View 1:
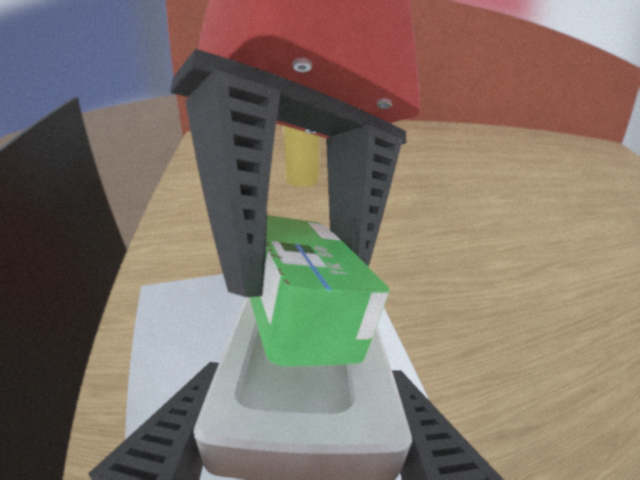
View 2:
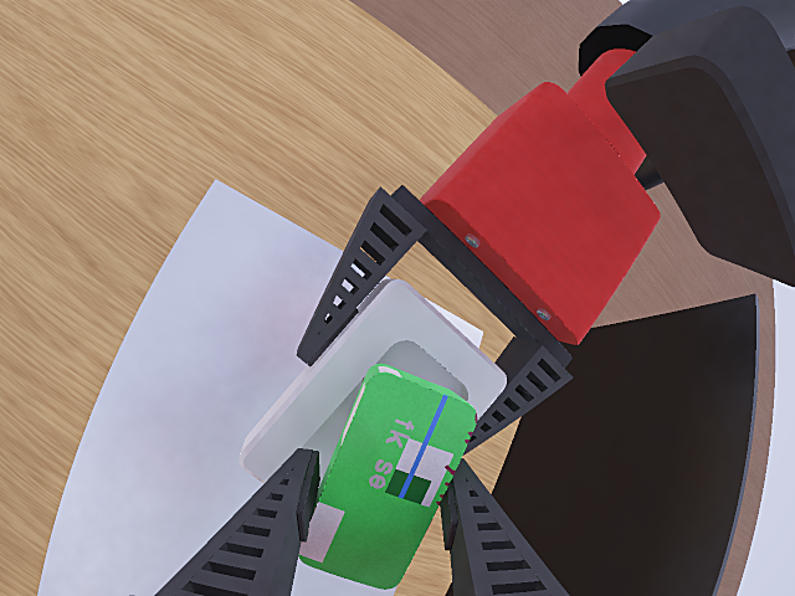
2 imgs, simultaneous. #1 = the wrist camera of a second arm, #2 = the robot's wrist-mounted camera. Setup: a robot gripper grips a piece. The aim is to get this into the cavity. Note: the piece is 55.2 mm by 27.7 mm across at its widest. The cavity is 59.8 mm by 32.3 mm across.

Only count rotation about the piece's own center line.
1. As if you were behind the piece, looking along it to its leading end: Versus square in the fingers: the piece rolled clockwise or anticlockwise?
Clockwise

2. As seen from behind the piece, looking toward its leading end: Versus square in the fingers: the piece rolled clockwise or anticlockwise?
Clockwise

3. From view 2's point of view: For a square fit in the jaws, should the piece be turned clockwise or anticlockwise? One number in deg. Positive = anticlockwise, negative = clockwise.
19
